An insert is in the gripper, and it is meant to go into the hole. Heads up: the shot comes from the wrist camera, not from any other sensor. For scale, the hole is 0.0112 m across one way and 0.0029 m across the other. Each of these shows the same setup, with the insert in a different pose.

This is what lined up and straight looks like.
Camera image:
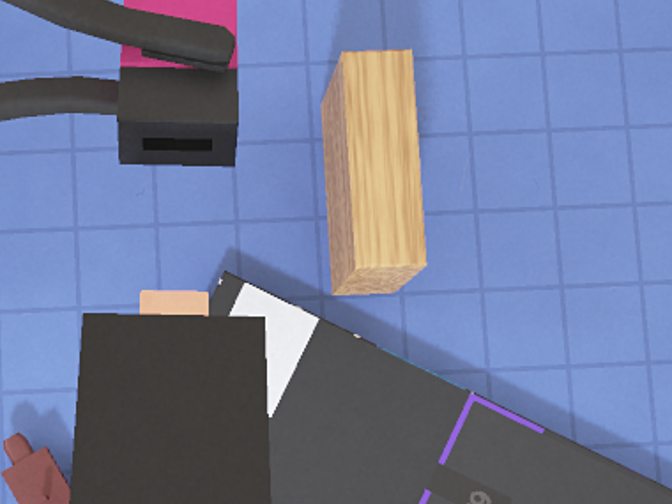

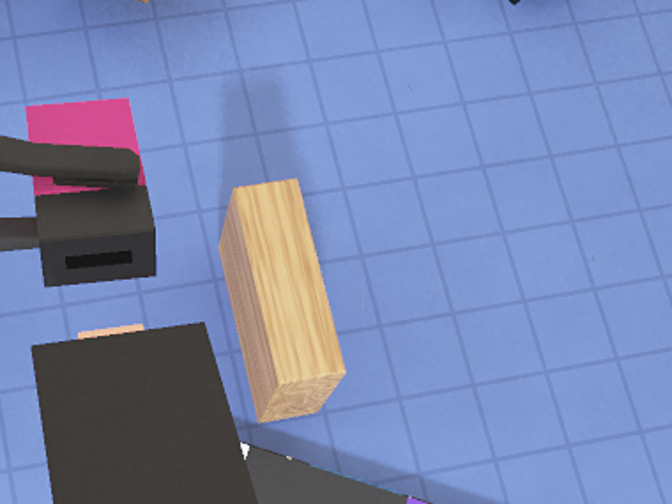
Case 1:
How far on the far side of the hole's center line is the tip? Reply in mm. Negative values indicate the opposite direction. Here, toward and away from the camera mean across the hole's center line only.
-2.8
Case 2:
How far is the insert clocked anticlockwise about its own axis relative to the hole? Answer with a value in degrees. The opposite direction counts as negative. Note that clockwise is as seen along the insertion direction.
0.0

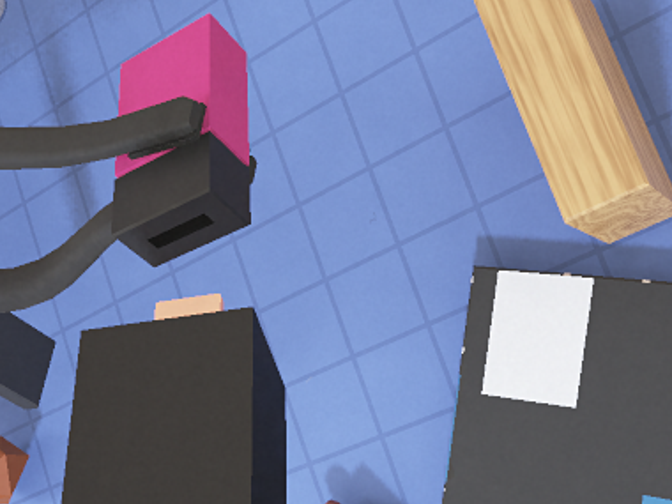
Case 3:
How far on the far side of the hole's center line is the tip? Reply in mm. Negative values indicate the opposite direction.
-0.9
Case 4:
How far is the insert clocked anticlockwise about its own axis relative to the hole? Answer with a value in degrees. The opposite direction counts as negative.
-20.7

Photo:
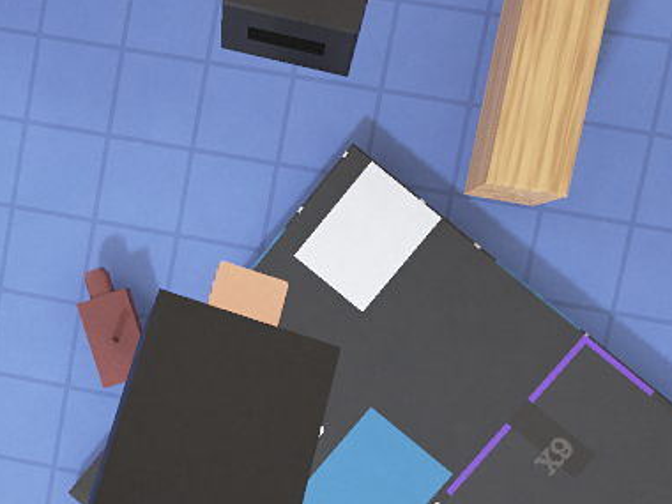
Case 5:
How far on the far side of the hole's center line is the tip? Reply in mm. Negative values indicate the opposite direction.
+8.4
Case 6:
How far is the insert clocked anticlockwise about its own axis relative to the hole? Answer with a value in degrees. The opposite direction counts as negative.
-10.4

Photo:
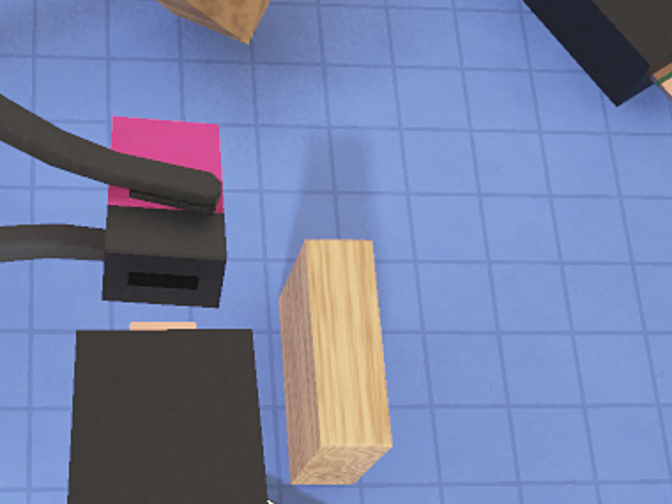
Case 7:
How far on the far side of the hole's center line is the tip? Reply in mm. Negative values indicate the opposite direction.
+0.4
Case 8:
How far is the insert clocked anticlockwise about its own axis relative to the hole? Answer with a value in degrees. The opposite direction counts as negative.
+4.6

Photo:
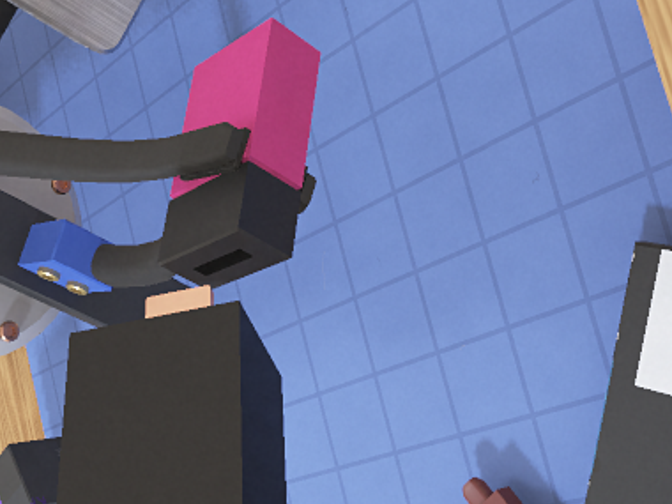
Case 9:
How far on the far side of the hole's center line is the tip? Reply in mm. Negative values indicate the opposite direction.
-2.3
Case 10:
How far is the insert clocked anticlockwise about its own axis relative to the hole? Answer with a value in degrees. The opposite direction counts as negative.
-30.2

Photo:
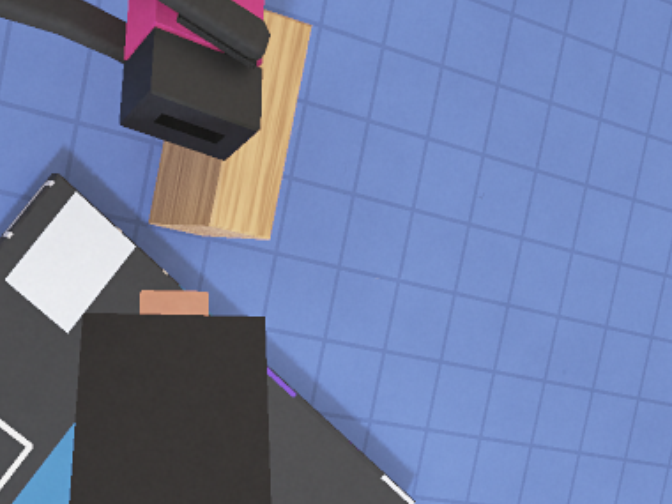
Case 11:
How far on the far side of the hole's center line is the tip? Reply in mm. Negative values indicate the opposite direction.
+1.8
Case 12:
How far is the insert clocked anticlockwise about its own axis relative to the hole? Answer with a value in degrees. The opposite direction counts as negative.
+27.9

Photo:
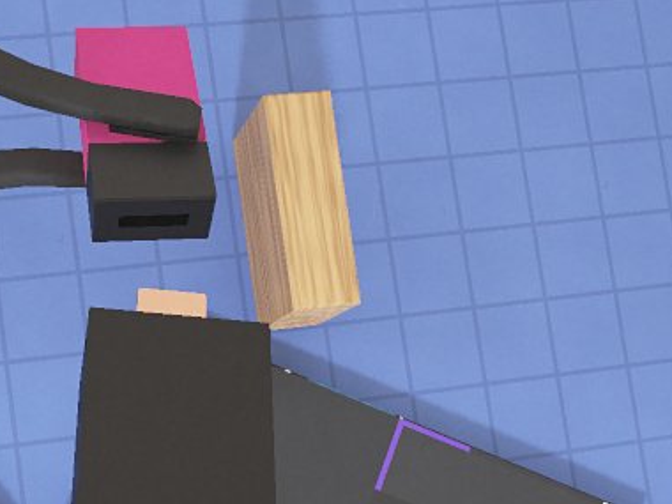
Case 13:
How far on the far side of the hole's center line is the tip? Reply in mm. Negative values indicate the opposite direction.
-4.7
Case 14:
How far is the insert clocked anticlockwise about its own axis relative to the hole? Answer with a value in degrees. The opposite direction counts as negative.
-2.1
